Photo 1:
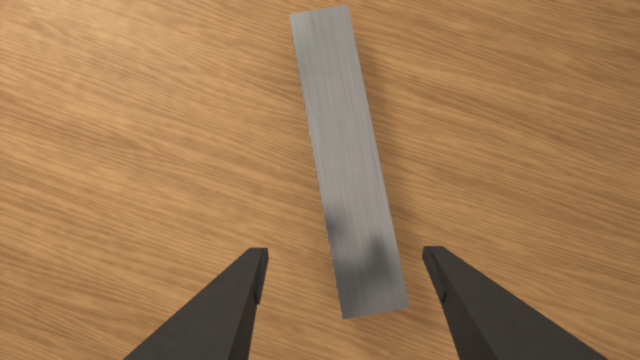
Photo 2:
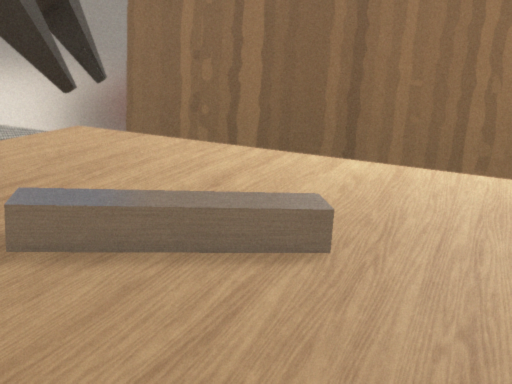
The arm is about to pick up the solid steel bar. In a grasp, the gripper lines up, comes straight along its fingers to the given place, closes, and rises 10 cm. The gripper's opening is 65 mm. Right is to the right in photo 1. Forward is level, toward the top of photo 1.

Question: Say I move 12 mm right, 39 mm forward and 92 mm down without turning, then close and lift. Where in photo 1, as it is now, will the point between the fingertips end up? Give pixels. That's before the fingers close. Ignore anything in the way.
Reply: [352, 185]

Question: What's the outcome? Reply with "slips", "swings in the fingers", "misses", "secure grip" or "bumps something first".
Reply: swings in the fingers

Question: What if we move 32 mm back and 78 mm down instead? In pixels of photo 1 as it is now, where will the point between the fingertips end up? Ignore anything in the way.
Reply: [337, 293]

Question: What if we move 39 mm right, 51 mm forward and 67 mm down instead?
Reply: [397, 163]

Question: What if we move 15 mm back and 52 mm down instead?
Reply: [339, 271]

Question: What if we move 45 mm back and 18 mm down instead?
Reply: [343, 348]

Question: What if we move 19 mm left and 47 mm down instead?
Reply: [305, 245]

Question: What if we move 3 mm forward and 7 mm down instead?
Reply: [344, 243]

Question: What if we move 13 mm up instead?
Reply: [347, 254]

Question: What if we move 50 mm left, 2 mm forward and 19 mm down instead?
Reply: [239, 244]
